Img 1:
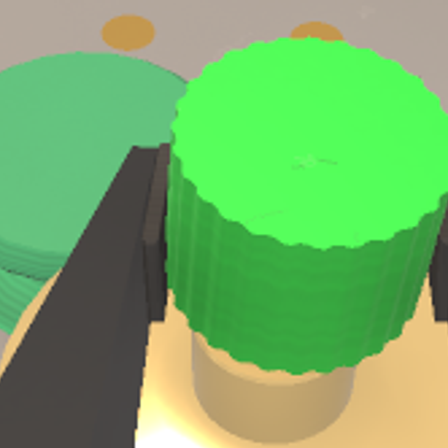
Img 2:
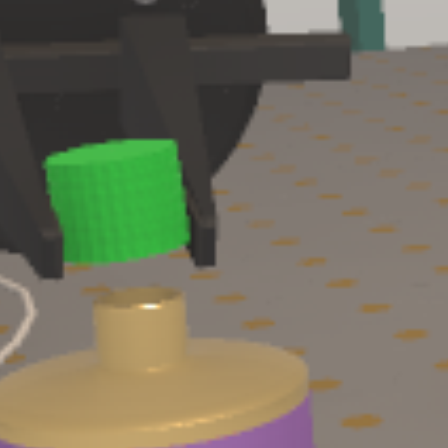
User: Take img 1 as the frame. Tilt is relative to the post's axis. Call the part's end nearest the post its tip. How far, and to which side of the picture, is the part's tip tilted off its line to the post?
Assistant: 3° to the left

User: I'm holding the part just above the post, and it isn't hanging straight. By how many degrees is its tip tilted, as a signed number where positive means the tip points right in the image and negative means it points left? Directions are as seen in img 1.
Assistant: -3°

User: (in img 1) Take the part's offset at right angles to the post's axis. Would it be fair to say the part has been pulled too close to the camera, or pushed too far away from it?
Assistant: pulled

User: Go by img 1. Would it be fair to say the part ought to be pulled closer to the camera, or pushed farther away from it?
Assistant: pushed

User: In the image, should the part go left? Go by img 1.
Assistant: Yes
